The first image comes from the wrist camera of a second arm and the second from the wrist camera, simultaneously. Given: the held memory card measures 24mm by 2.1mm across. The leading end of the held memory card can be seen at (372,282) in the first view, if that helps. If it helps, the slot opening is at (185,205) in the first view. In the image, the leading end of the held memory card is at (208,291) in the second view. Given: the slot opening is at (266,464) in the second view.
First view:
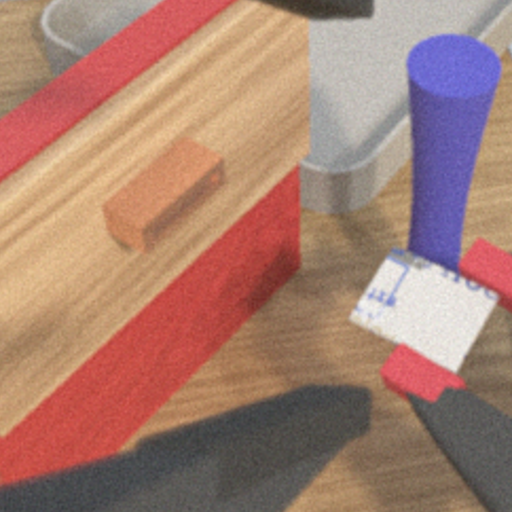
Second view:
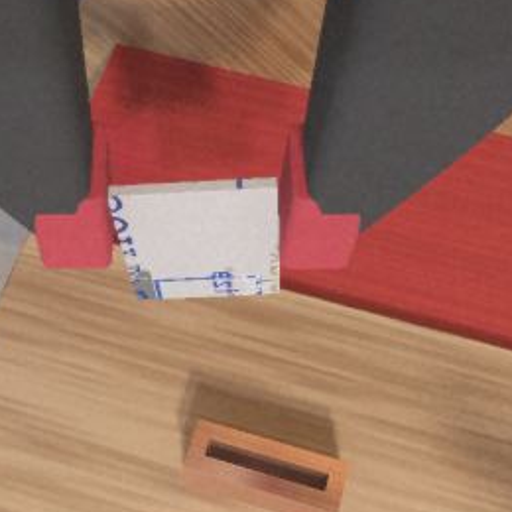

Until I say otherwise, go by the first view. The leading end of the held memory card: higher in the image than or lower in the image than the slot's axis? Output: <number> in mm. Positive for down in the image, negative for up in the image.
-7.3
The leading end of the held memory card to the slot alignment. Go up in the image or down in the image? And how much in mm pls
Down, 7.3 mm
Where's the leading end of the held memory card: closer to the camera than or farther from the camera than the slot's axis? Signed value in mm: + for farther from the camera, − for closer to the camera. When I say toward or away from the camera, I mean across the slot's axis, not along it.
17.5
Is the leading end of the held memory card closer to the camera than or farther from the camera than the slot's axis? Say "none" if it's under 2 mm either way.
Farther
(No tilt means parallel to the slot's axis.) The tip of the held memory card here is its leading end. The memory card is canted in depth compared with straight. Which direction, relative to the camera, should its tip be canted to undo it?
Away from the camera
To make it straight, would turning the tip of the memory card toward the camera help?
No
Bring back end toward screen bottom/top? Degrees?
Toward screen bottom, 4°
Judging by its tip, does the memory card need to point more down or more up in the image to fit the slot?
up
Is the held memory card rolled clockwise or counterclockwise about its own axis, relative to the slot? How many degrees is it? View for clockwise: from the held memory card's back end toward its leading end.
Counterclockwise, 18°
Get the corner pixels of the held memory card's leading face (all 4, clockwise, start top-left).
(394,245), (395,248), (350,321), (349,318)
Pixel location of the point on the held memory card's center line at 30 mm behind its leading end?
(470,331)
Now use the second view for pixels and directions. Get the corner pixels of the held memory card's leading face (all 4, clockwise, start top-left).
(137,289), (279,282), (279,293), (137,300)
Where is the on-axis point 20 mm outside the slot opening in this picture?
(271,434)
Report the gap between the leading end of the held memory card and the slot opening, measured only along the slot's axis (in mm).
50.7 mm
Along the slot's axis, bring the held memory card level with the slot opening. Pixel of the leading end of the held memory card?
(208,396)
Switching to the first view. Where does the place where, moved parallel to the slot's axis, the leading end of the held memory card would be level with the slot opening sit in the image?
(225,198)
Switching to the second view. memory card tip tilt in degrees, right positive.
4
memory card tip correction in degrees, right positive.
-4
